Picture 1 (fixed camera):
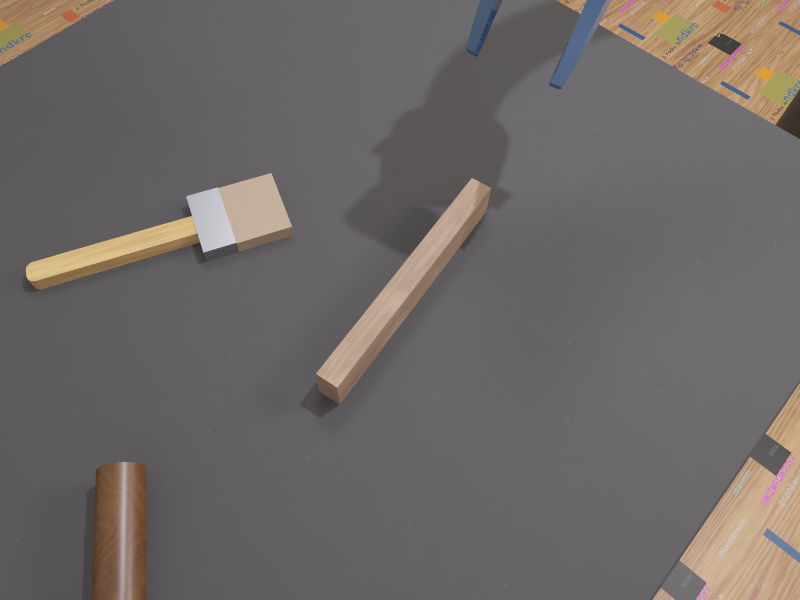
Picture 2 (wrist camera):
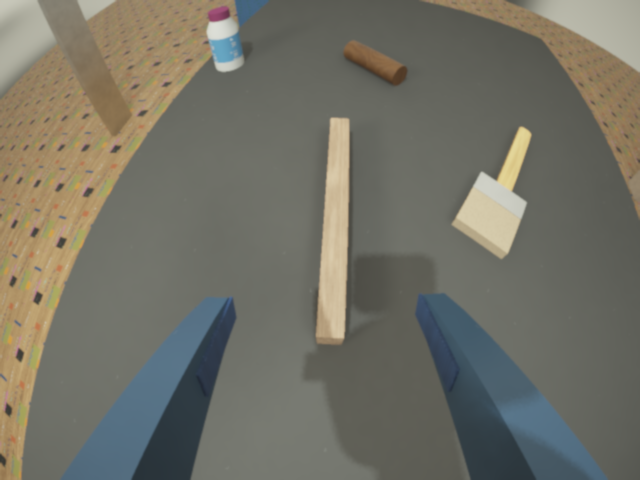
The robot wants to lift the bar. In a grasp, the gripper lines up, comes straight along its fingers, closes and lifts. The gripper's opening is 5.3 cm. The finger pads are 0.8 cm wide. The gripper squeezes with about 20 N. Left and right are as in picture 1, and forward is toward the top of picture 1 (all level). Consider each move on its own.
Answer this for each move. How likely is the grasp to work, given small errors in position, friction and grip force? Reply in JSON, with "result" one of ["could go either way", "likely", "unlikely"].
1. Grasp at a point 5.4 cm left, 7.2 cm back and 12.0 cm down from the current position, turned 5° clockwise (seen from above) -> {"result": "likely"}
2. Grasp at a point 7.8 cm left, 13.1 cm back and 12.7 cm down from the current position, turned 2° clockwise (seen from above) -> {"result": "likely"}
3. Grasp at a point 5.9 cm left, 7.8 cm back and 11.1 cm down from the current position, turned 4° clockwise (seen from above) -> {"result": "could go either way"}
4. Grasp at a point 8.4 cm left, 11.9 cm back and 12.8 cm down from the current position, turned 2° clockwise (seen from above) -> {"result": "likely"}
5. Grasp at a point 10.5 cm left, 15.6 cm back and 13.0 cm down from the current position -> {"result": "likely"}
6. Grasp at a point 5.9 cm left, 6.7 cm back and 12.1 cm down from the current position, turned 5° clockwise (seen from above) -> {"result": "likely"}
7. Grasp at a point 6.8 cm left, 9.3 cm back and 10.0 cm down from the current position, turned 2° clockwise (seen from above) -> {"result": "unlikely"}
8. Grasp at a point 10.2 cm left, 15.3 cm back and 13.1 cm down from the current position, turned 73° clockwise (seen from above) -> {"result": "unlikely"}
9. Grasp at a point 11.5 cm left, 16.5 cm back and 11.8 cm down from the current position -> {"result": "likely"}
